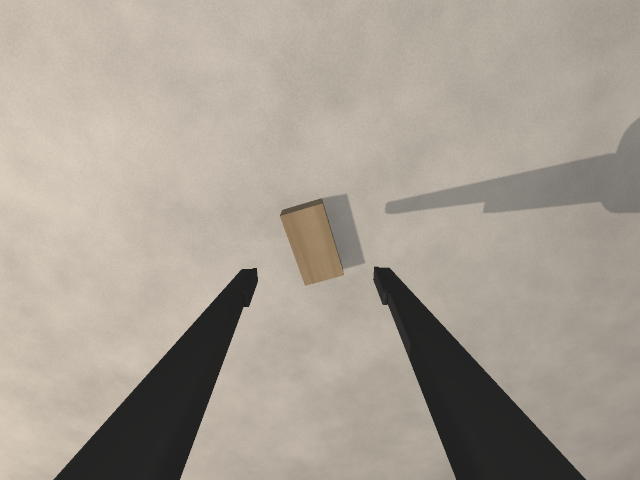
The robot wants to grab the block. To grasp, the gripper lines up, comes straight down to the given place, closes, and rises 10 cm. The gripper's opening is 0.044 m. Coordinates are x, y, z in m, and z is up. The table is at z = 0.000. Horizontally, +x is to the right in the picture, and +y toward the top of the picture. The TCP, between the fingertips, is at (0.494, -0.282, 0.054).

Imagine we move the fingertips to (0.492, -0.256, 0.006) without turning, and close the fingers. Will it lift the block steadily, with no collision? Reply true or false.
false
